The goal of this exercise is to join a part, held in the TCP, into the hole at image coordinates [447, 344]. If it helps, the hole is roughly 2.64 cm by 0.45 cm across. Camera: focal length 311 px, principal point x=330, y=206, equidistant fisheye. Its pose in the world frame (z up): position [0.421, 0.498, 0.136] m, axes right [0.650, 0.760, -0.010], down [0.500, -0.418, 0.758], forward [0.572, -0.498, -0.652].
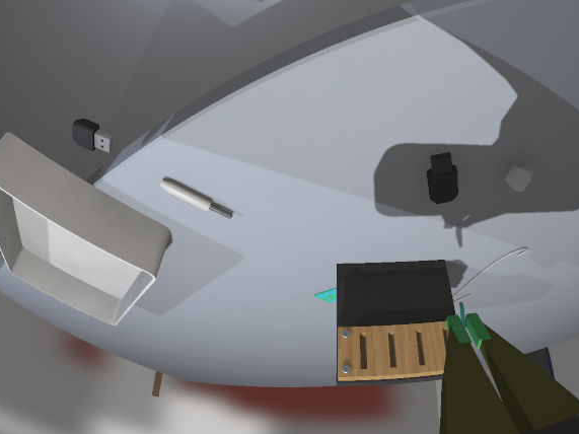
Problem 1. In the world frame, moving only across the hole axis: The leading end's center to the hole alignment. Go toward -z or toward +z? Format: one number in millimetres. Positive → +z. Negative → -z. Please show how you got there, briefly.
Move to the right ≈ -2.4 mm, along [0.62, 0.79, -0.01]
Move toward the bottom of the picture ≈ 7.6 mm, along [0.01, 0.01, 1.00]
z: -2.4 × -0.01 + 7.6 × 1.0 = 7.6 mm
Final answer: 7.6

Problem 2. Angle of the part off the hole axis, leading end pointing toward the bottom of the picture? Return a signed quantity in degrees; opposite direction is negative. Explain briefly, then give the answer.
Leading end at x=462, y=320
10 mm back along its center line: x=463, y=322
If it were straight, that would be at x=467, y=314
The difference has a component of 6.6 px toward the bottom of the picture
At about 1.52 px/mm, that's 6.6 / 1.52 = 4.3 mm
Its rear end leans asin(4.3 / 10) = 25° that way, so its leading end points toward the top of the picture
Final answer: -25

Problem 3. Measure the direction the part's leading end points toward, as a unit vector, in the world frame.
[0.86, -0.24, -0.44]

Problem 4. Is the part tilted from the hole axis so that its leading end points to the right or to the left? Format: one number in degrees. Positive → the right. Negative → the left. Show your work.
Leading end at x=462, y=320
10 mm back along its center line: x=463, y=322
If it were straight, that would be at x=467, y=314
The difference has a component of 5.1 px to the left
At about 1.49 px/mm, that's 5.1 / 1.49 = 3.4 mm
Its rear end leans asin(3.4 / 10) = 20° that way, so its leading end points to the right
Final answer: 20

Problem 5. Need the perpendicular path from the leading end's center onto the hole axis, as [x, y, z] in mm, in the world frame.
[-1.4, -1.8, 7.6]

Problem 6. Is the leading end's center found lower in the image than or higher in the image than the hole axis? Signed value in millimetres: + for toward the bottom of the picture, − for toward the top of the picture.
-7.6

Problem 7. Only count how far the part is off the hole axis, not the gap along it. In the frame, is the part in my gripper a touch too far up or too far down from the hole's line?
up
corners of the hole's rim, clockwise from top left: x=442, y=328, x=448, y=327, x=453, y=361, x=447, y=362
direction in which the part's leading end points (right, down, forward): [0.38, 0.20, 0.90]
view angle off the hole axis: 23°
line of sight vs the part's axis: 9°
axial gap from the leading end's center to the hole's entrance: 30.4 mm
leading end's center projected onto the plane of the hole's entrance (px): x=449, y=334
